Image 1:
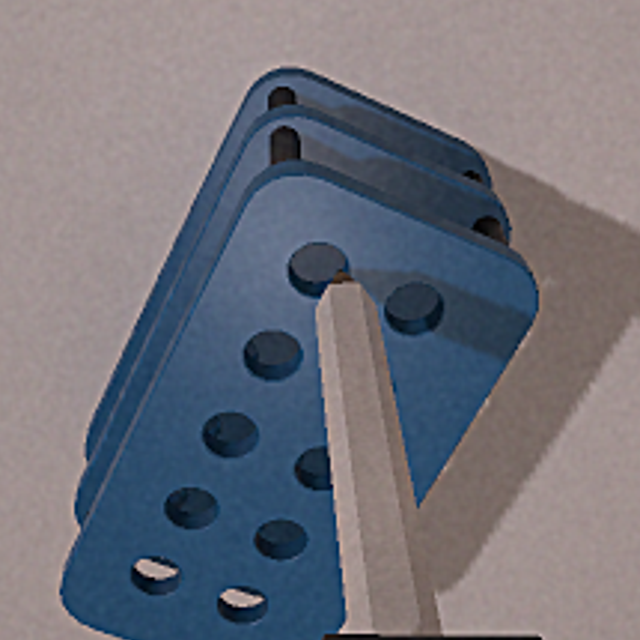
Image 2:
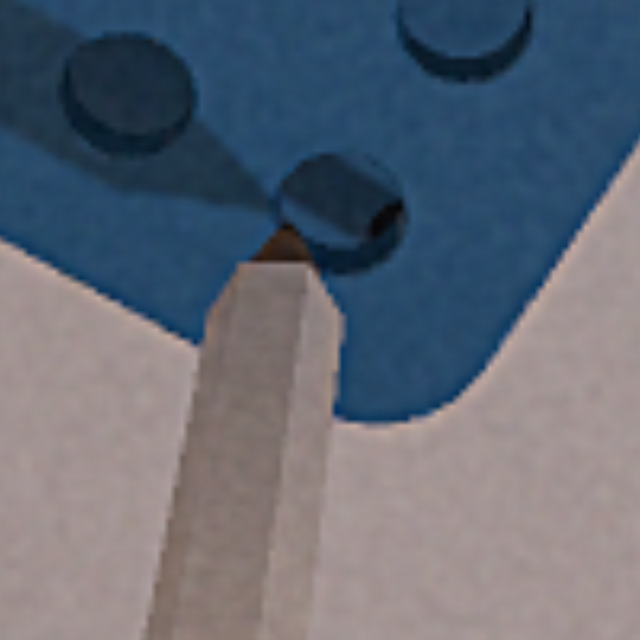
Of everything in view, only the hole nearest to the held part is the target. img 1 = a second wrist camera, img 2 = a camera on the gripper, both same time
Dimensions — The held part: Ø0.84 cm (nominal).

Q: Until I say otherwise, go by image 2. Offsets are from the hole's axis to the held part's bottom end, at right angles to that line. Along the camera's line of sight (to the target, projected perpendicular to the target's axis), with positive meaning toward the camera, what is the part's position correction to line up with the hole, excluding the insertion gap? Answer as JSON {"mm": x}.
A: {"mm": 0.7}
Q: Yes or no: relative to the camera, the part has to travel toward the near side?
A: Yes
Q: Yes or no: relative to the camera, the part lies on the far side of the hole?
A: Yes
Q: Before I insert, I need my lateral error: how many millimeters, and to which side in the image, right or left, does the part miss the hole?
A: 3.1 mm, left
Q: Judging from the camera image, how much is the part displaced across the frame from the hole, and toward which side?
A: 3.1 mm toward the left
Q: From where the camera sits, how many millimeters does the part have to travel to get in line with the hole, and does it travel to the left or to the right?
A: 3.1 mm, to the right
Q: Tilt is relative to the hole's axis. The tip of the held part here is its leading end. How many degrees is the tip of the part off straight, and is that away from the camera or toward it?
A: 3.4°, toward the camera
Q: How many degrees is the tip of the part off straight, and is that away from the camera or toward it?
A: 3.4°, toward the camera
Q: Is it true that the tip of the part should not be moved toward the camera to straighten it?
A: Yes
